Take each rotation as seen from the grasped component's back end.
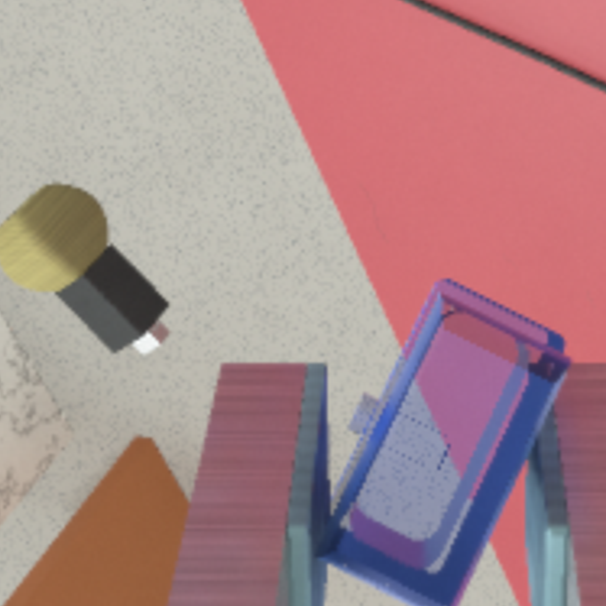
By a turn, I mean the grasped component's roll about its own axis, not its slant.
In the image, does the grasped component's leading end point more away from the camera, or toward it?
Away
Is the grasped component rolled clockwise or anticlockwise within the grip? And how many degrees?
Clockwise, 26°
